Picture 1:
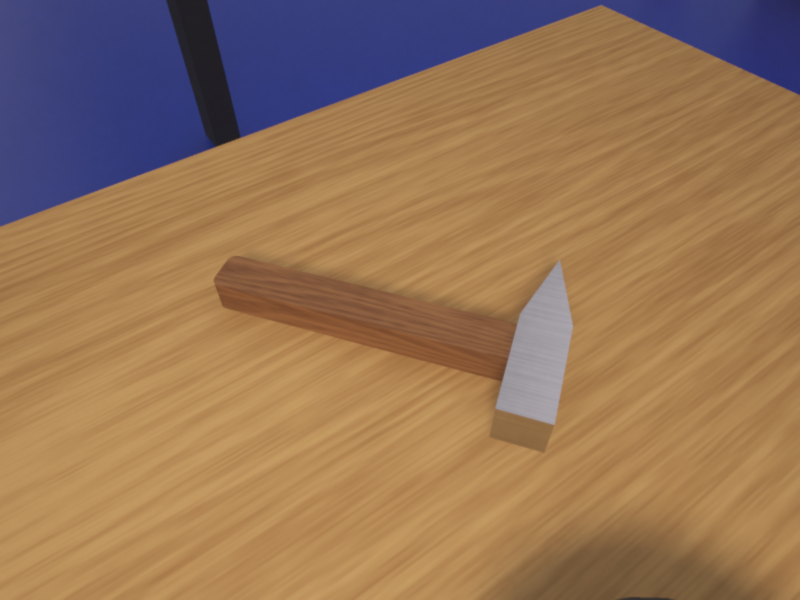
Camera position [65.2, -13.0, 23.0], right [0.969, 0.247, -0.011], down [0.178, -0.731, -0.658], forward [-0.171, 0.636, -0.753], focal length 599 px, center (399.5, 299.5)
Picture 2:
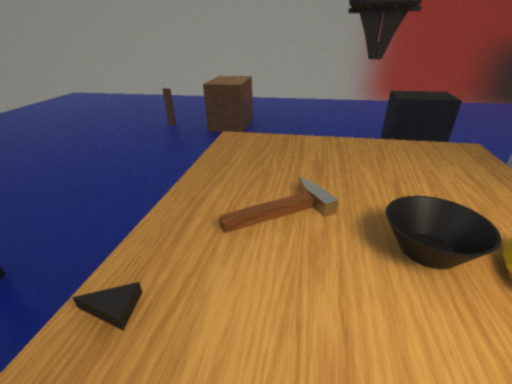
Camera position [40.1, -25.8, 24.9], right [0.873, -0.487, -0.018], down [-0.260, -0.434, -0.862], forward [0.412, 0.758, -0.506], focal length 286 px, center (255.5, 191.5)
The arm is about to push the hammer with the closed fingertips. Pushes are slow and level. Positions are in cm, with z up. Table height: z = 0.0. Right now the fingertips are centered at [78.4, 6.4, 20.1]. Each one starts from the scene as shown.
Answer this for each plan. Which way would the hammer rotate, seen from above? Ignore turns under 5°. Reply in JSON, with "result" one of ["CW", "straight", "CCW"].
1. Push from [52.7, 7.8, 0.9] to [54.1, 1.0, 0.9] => {"result": "CCW"}
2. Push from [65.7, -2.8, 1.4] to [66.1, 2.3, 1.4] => {"result": "straight"}
